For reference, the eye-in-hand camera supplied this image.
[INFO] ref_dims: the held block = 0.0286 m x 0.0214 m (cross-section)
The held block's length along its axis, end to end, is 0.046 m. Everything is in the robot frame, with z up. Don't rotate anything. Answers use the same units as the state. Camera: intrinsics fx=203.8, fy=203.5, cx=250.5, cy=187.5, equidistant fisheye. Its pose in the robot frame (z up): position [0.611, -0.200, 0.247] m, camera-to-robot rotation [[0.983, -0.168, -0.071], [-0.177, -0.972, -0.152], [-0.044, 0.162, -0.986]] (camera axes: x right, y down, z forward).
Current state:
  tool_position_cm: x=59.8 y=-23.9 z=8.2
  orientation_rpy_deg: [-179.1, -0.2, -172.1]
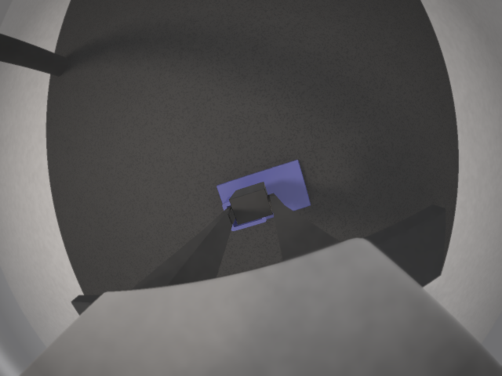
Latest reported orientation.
[-179.1, -0.2, -172.1]
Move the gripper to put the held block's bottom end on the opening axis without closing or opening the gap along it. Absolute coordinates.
x=58.5 y=-25.6 z=8.2
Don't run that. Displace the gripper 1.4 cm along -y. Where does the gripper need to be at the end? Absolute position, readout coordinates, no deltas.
x=59.8 y=-25.3 z=8.2
